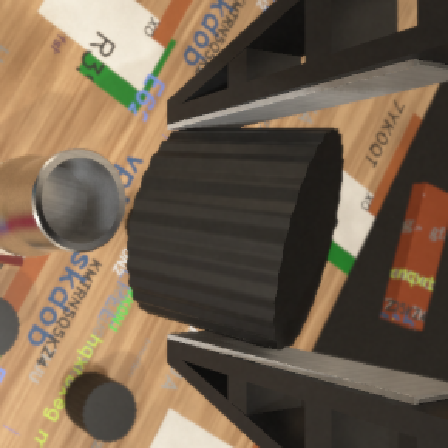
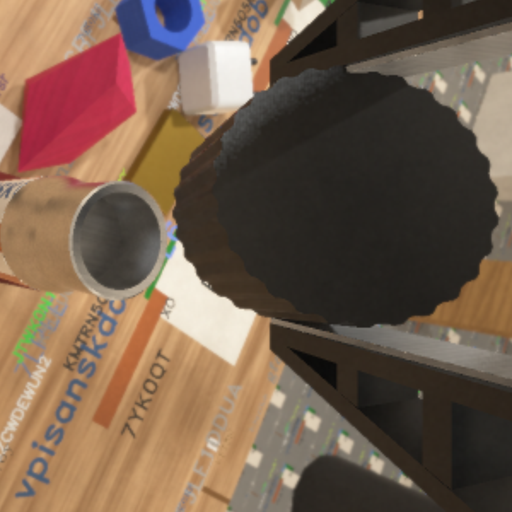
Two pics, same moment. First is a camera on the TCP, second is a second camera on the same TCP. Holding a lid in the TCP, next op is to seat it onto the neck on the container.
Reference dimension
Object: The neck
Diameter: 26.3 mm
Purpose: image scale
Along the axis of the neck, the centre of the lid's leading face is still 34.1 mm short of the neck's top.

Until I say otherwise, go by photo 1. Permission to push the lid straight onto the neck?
Not yet. Tilt the lid's tail end 11.8 deg toward the top of the picture and 27.3 deg to the near side, pivoting on its leading end. Move the lid 6.1 mm toward the top of the picture and 4.4 mm to the far side. Then push it straight on.
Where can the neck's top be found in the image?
(81, 200)
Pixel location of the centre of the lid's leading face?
(172, 223)
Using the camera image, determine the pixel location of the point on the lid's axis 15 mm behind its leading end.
(278, 238)
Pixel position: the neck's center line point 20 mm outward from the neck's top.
(136, 193)
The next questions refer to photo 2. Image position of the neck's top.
(121, 240)
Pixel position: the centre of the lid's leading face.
(278, 214)
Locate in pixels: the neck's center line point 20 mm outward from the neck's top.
(191, 248)
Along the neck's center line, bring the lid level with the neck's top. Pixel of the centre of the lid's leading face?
(136, 211)
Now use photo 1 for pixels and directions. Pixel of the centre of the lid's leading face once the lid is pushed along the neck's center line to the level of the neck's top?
(66, 225)
